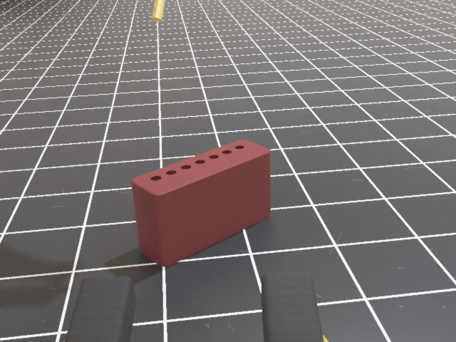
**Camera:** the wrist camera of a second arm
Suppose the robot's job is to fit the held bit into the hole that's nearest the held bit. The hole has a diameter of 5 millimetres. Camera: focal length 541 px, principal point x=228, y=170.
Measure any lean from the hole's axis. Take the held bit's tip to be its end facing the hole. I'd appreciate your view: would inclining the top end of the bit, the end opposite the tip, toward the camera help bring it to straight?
Yes
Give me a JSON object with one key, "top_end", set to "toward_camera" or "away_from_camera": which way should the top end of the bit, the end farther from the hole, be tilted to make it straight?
{"top_end": "toward_camera"}
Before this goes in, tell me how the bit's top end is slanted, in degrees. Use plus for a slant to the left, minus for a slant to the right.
-15°
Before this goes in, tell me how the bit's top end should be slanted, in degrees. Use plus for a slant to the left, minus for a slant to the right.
+15°
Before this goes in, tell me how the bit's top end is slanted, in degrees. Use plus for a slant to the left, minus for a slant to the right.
-15°
